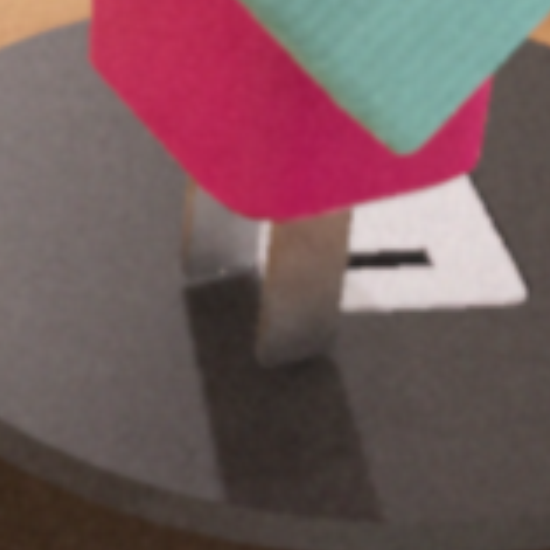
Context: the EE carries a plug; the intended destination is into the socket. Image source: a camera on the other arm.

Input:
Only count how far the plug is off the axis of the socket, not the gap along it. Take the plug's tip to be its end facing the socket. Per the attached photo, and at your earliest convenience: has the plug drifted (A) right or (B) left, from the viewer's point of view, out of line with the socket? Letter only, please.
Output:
B
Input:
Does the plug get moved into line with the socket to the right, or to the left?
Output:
right
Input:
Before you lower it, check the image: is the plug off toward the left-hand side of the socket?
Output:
Yes
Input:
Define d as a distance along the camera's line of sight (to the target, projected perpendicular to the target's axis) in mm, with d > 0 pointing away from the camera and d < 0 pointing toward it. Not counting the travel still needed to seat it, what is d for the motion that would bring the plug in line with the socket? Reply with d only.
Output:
16.4
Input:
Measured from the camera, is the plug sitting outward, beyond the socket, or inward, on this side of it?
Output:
Inward
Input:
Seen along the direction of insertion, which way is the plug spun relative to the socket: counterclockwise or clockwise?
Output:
It's spun counterclockwise.
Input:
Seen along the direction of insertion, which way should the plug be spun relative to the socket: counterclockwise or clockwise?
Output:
It should be spun clockwise.
